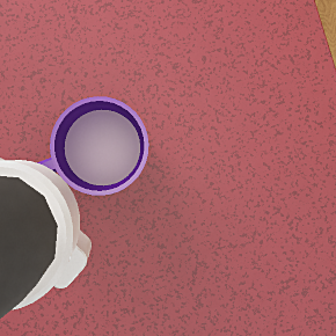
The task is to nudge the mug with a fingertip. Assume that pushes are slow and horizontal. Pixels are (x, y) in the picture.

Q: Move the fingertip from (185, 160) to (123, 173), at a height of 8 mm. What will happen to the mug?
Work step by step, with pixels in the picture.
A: In the picture, it goes mostly left.
The center of mass is at (94, 149).
The push's line passes below the center of mass.
Pushing left, below the center of mass, turns it clockwise.
Answer: It slides, and turns clockwise by about 25° (seen from above).
